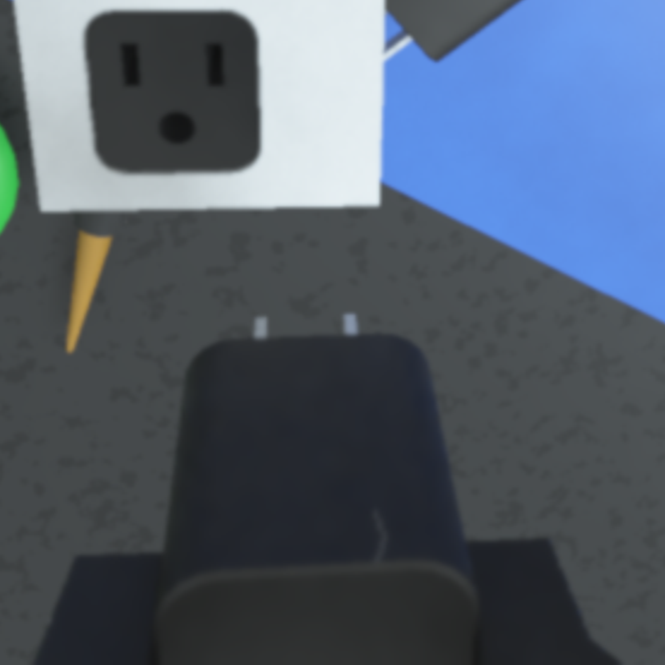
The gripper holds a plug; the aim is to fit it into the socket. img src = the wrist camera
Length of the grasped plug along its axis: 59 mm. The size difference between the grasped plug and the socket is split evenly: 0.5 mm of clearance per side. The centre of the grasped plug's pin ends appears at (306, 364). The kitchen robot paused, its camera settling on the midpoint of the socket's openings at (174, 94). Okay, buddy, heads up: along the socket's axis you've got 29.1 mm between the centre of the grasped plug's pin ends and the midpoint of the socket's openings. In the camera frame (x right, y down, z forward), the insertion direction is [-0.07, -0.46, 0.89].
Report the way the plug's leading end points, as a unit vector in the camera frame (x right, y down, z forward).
[-0.09, -0.35, 0.93]

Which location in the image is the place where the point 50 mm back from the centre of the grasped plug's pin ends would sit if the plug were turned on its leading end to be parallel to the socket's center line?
(308, 662)

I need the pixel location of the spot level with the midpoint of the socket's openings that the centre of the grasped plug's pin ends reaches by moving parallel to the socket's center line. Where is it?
(305, 249)

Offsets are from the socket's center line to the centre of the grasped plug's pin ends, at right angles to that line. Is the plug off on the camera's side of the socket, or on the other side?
the other side

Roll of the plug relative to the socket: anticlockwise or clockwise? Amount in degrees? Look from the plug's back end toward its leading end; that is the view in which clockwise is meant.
0 degrees

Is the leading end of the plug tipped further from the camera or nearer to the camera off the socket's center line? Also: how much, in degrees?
further, 7 degrees

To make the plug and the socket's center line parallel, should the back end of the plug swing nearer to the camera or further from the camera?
further
